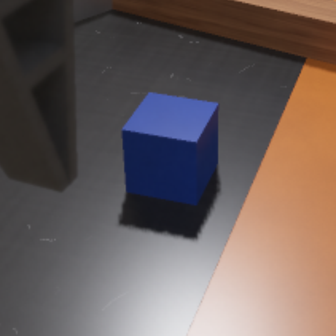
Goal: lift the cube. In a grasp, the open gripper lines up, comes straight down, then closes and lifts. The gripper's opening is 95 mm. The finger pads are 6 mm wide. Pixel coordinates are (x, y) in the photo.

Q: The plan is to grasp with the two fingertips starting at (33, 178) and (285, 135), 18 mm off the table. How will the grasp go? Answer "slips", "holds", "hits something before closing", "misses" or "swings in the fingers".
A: slips
